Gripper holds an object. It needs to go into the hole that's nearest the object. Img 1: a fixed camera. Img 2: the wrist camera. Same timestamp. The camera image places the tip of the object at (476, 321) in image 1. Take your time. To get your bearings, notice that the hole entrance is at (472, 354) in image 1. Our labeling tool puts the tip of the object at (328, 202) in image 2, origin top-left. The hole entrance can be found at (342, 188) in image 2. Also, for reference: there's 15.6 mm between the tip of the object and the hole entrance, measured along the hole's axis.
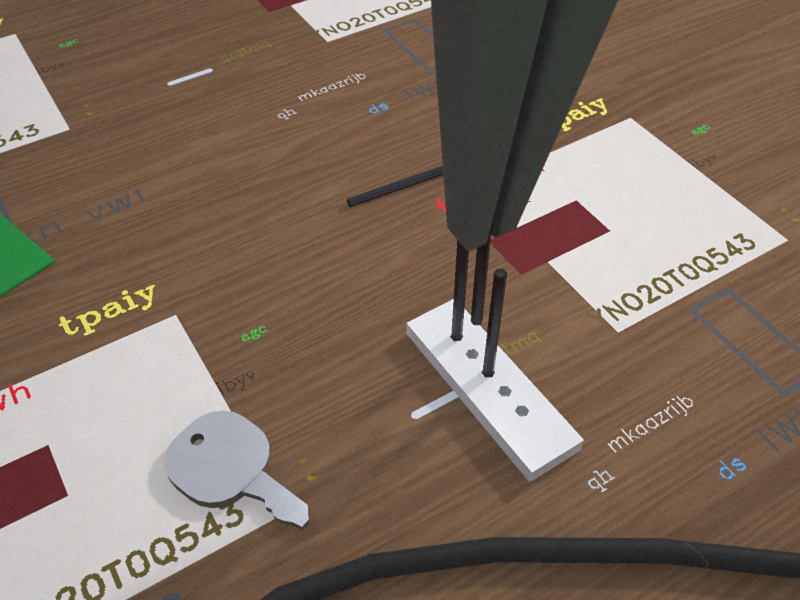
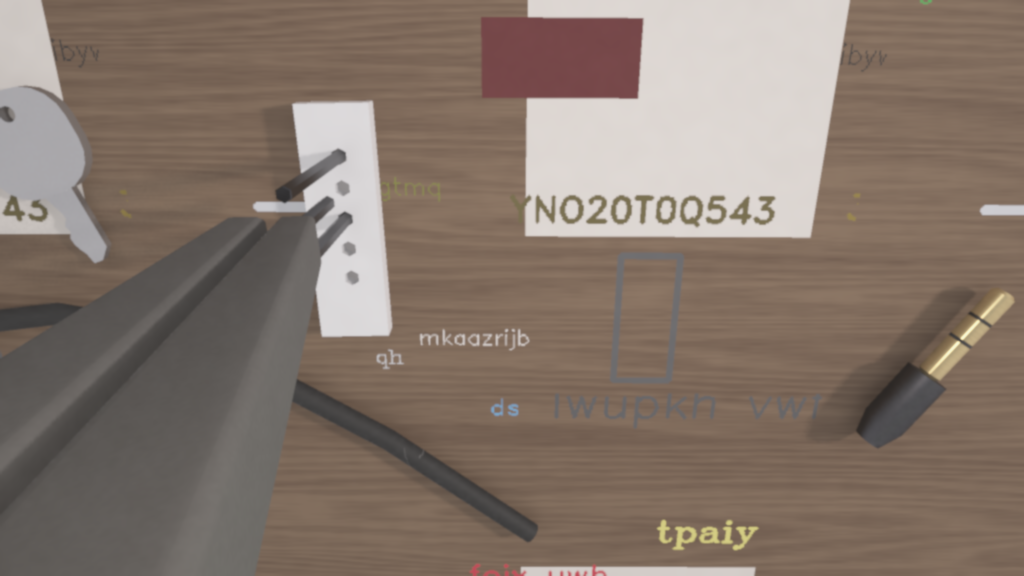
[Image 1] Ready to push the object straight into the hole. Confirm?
Yes. It's lined up and straight, so guide it straight in.
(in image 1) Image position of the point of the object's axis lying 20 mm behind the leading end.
(480, 275)
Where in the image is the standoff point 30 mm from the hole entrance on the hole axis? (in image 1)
(478, 289)
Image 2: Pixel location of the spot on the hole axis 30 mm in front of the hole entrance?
(309, 217)
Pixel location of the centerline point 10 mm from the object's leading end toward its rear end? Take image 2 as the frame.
(316, 212)
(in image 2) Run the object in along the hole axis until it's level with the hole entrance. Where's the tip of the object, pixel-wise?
(343, 188)
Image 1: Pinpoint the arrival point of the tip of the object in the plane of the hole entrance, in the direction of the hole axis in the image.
(473, 353)
